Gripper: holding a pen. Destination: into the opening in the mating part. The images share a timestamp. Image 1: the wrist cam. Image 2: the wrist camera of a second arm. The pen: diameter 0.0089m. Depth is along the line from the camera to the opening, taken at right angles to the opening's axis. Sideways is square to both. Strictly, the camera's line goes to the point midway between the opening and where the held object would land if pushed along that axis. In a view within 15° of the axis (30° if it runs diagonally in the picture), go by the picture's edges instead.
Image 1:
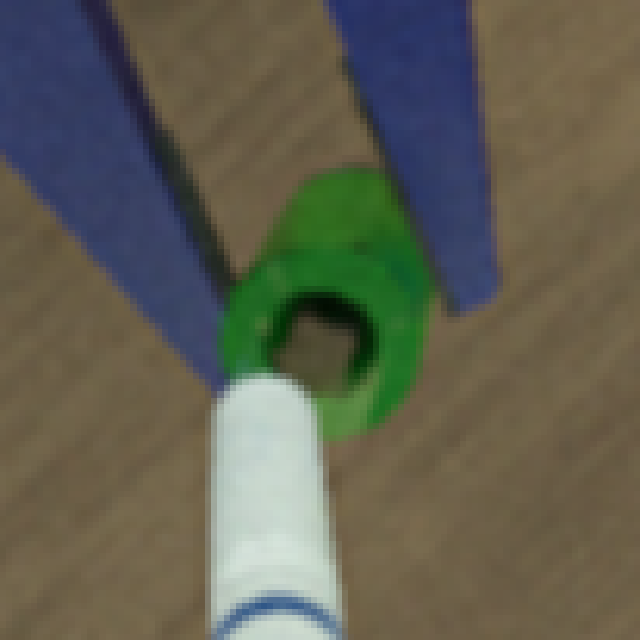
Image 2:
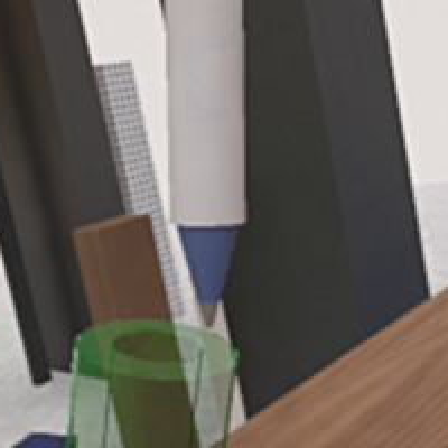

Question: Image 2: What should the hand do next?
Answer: Swing the pen's back end 7 deg right and 5 deg to the near side, pivoting on its leading end. Shift the pen 6 mm left. Then guide it straight in.

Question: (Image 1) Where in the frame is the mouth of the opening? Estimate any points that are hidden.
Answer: (320, 345)

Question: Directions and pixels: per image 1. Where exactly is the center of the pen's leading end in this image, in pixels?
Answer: (262, 380)

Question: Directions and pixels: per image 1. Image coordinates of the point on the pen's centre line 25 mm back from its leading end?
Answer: (267, 476)

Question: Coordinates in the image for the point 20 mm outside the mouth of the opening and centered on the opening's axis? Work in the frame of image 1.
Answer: (294, 412)

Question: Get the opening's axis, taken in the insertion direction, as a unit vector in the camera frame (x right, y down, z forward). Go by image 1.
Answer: [0.01, -0.28, 0.96]

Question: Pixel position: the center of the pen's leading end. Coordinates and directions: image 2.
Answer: (209, 327)

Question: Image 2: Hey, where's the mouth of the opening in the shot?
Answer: (158, 344)

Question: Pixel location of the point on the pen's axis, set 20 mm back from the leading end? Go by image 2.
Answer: (206, 158)

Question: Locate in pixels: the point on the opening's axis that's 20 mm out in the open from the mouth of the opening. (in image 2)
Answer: (175, 178)

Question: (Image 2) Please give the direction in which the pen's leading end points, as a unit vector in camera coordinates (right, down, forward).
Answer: [0.01, 1.00, 0.08]

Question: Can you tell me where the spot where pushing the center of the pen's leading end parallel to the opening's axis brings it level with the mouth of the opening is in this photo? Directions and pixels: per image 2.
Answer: (206, 349)

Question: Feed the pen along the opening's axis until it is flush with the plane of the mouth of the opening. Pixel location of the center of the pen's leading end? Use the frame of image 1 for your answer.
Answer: (266, 371)
